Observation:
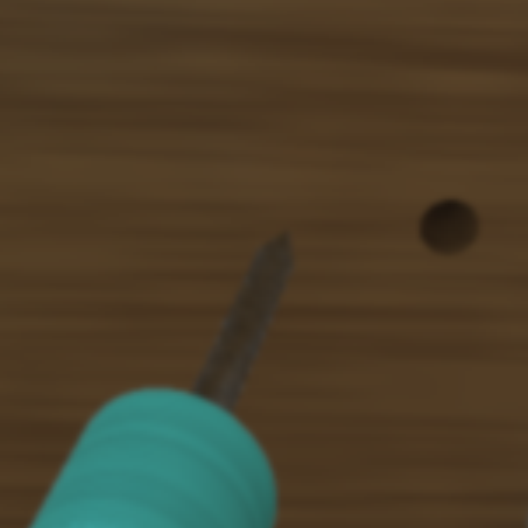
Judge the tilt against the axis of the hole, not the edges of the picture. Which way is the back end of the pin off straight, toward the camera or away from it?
Toward the camera, by 6°.
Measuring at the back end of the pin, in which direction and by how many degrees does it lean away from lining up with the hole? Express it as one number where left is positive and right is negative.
+18°
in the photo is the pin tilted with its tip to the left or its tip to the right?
right
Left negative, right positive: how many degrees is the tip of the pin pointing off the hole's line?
18°
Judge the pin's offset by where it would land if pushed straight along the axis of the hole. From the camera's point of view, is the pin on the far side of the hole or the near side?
The near side
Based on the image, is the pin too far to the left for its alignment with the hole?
Yes
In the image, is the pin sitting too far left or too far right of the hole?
Left
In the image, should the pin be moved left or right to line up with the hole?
Right
